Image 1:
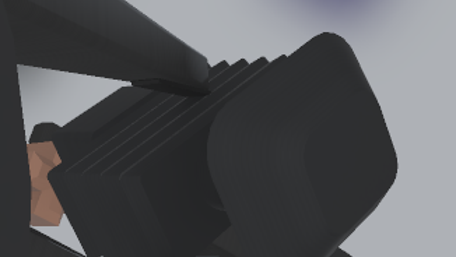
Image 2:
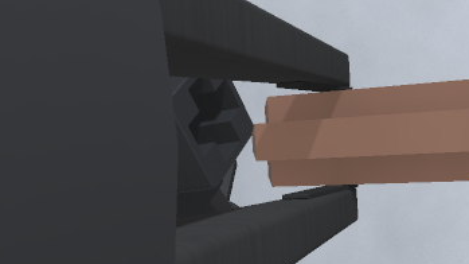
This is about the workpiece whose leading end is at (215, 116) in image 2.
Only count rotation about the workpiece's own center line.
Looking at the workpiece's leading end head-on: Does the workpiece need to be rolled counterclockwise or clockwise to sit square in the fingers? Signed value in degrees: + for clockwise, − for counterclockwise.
-29

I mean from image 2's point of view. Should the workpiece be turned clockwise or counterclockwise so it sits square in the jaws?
counterclockwise

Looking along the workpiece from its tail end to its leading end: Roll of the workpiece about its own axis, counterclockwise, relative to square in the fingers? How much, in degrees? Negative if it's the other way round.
29

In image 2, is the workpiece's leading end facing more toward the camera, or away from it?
toward
